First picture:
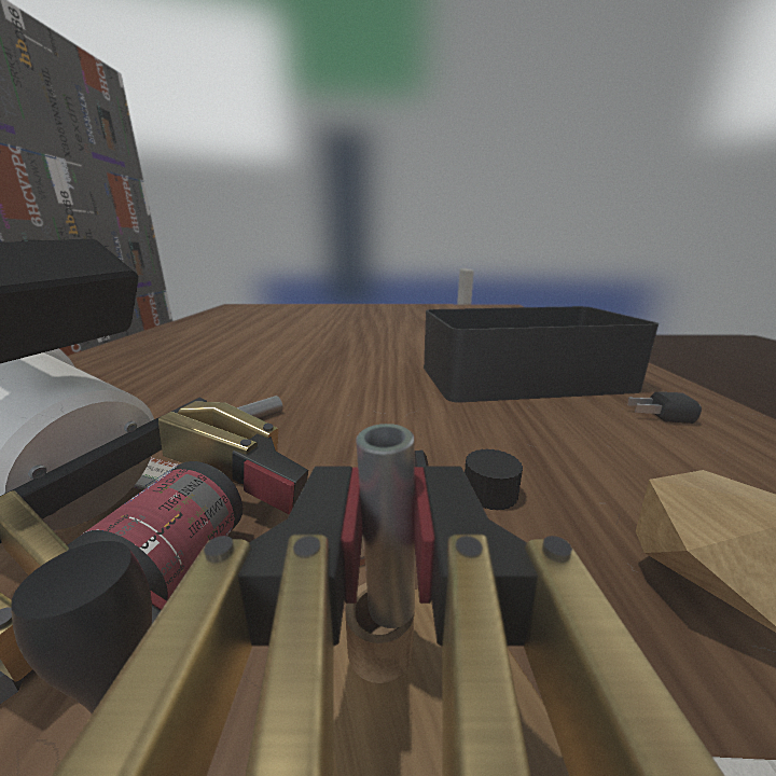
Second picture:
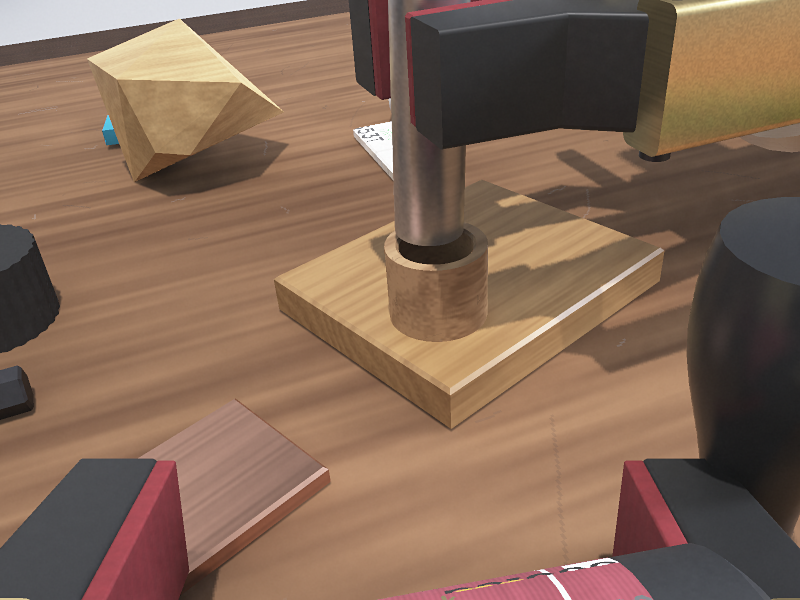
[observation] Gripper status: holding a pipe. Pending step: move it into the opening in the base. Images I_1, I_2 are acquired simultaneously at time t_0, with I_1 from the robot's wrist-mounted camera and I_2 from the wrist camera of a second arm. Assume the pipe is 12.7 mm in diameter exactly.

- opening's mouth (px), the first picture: (379, 608)
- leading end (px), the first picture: (391, 605)
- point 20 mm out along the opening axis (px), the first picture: (379, 552)
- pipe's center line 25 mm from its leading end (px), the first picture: (388, 534)
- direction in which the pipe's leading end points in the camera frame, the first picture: [0.03, 0.92, 0.38]
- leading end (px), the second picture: (429, 228)
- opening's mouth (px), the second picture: (435, 243)
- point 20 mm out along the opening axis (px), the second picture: (431, 139)
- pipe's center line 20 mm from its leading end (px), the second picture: (429, 125)
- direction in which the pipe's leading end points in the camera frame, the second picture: [0.02, 0.82, 0.58]
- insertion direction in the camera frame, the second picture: [0.06, 0.83, 0.56]
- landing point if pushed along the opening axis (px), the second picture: (429, 235)
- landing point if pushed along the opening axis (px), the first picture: (391, 609)
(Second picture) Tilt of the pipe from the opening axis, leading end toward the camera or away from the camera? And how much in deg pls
1.0 degrees away
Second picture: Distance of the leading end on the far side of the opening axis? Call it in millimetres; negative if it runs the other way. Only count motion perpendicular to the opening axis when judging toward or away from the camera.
3.0
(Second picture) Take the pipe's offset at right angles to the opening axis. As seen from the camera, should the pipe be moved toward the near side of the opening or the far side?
near
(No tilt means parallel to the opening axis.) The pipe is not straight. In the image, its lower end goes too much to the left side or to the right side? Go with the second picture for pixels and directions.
left
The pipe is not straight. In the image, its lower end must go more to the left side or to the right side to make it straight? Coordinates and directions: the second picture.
right
